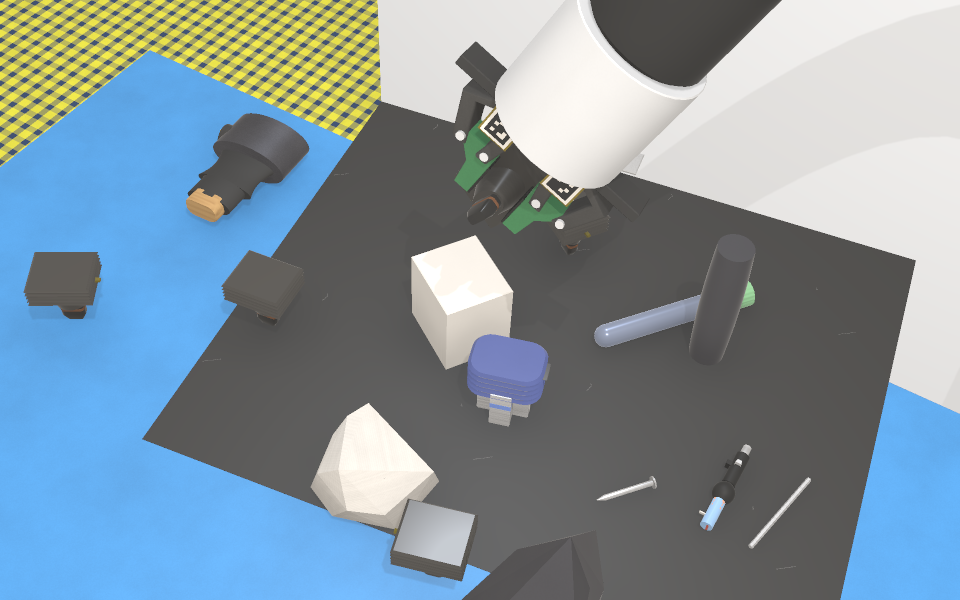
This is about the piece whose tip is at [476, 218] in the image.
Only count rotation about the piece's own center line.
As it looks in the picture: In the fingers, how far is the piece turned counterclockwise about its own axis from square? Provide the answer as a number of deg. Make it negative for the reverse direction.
-17

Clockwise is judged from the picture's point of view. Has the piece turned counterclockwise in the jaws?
no

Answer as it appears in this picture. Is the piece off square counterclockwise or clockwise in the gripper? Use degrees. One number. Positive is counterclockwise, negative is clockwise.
-17
